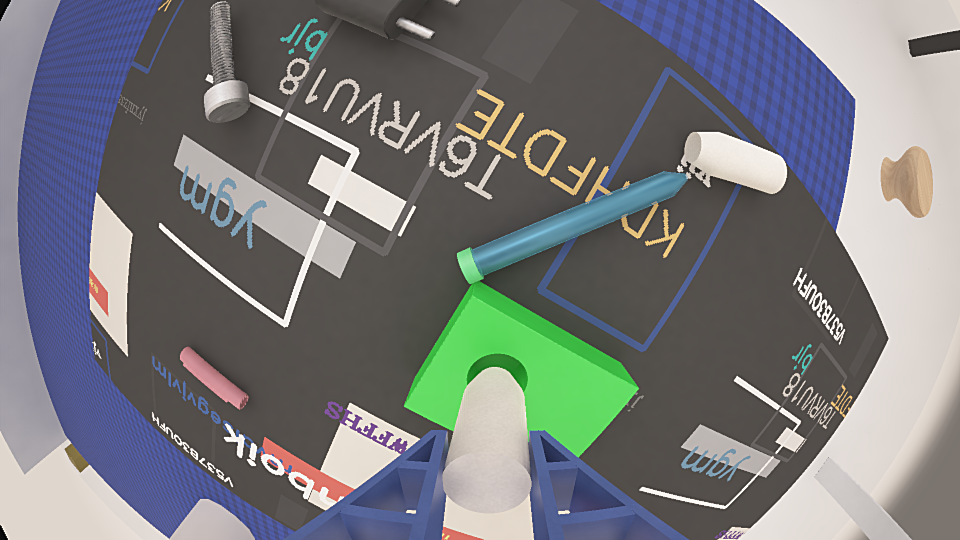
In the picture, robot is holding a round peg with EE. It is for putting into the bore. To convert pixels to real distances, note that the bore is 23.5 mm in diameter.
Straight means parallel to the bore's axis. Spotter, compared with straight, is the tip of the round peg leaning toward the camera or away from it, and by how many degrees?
Away from the camera, 5°
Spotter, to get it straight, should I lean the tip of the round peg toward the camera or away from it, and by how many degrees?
Toward the camera, 5°
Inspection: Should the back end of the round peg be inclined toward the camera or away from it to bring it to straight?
The back end should be inclined 5° away from the camera.
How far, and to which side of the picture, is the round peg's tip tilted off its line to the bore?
3° to the right
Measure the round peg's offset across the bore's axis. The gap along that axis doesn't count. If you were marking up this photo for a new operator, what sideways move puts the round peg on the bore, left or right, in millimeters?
Right, 0.9 mm
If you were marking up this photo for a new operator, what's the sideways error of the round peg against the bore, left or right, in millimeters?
Left, 0.9 mm
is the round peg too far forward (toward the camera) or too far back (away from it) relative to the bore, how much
too far forward, 4.4 mm
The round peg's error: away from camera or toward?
Toward the camera.
